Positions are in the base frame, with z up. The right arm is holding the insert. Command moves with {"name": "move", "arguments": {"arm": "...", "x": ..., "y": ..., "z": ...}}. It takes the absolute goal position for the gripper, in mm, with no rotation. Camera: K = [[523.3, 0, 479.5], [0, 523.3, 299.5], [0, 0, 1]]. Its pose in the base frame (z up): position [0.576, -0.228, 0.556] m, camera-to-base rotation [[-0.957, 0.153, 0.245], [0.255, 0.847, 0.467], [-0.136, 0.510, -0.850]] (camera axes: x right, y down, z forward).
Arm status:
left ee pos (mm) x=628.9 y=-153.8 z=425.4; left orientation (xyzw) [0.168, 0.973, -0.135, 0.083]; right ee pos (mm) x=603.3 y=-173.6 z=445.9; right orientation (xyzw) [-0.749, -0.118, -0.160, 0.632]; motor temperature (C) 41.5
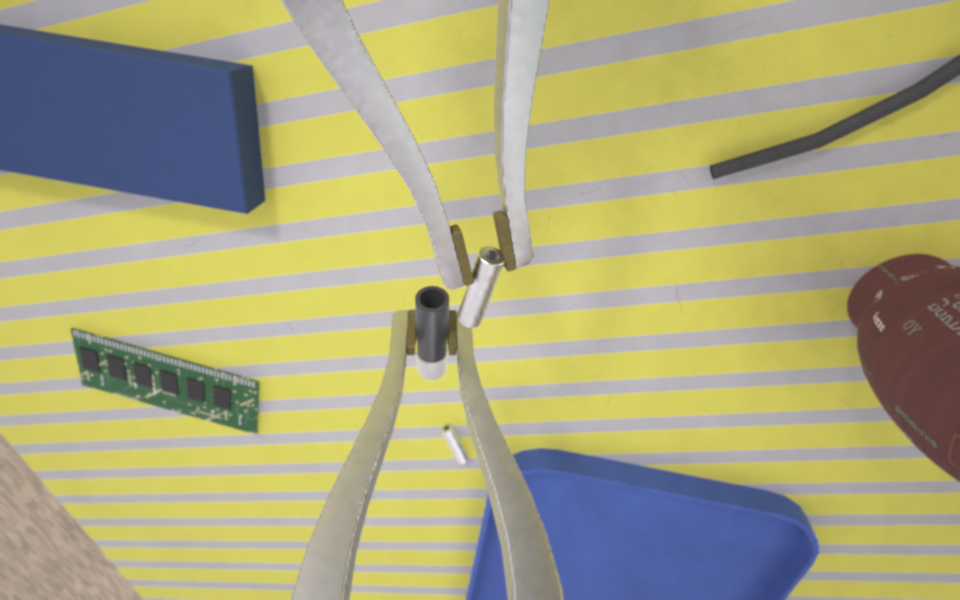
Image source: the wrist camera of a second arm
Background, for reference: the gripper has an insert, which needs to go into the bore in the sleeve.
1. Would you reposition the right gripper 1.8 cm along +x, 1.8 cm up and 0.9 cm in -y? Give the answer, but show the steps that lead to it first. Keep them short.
Now at x=603.3 y=-173.6 z=445.9
Move by x=18.0 y=-9.0 z=18.0
x: 603.3 + 18.0 = 621.3
y: -173.6 - 9.0 = -182.6
z: 445.9 + 18.0 = 463.9
Answer: {"name": "move", "arguments": {"arm": "right", "x": 621.3, "y": -182.6, "z": 463.9}}
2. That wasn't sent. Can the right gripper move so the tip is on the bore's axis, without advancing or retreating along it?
{"name": "move", "arguments": {"arm": "right", "x": 613.1, "y": -179.2, "z": 441.1}}
